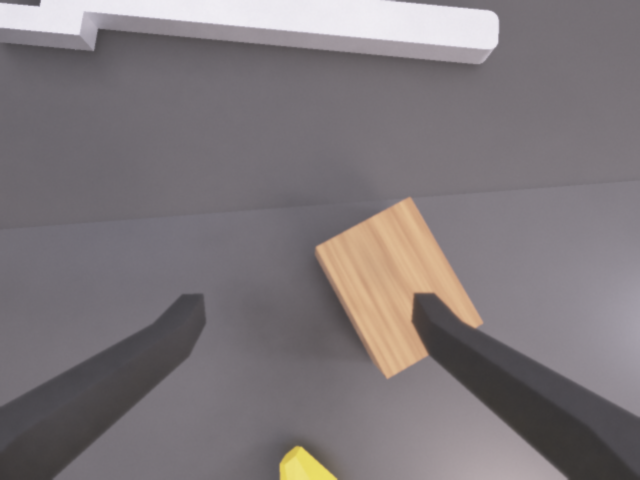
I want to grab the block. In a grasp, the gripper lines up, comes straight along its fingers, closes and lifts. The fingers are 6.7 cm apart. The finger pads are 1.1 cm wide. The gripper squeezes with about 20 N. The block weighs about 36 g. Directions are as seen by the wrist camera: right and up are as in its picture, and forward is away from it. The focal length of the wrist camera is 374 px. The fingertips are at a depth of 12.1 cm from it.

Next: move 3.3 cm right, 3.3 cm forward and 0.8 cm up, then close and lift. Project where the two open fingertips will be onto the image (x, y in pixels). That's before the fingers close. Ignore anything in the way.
(310, 275) and (472, 274)

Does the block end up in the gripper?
Yes.
